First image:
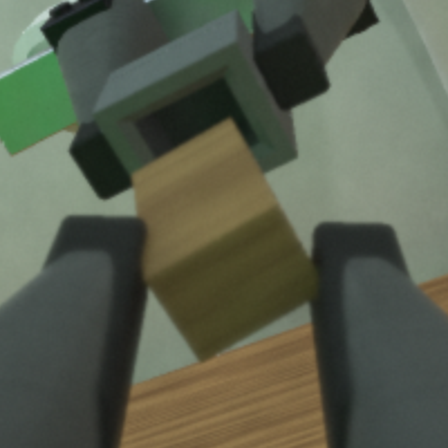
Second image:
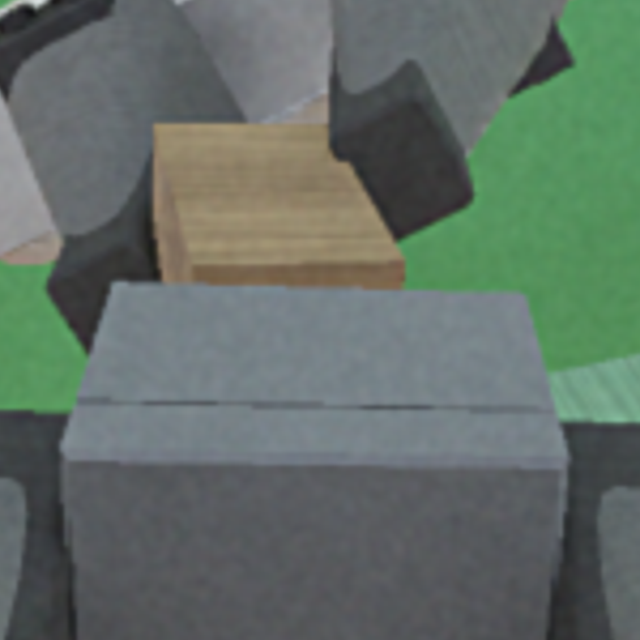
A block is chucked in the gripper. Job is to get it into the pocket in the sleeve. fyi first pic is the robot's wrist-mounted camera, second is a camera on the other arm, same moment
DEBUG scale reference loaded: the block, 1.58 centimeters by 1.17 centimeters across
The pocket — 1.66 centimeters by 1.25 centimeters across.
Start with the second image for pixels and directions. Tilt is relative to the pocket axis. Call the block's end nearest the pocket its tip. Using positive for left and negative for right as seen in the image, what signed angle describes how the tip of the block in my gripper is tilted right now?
-9.6°

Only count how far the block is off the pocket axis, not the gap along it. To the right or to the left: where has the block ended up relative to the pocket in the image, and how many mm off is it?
To the left, 1.7 mm

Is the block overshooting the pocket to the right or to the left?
left

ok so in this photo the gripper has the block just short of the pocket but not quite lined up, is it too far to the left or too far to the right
too far to the left
